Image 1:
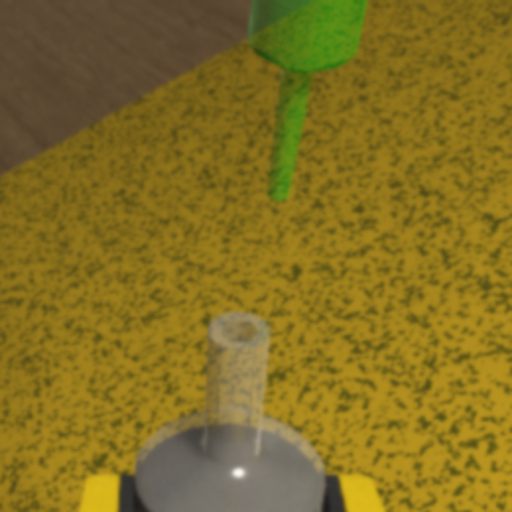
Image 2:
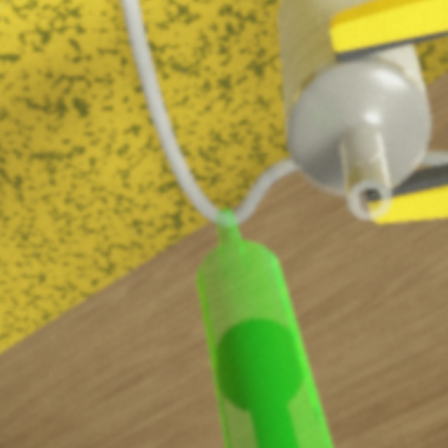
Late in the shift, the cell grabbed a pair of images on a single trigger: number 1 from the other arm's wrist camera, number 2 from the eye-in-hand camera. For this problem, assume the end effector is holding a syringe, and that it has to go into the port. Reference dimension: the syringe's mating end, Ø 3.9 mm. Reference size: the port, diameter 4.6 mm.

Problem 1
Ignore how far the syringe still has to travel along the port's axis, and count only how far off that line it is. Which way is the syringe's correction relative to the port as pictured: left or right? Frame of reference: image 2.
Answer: Right
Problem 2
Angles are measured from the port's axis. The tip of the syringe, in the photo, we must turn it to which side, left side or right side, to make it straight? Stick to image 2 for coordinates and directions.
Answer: right
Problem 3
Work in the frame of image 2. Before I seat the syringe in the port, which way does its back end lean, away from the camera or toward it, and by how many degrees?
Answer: Toward the camera, by 3.8 degrees.
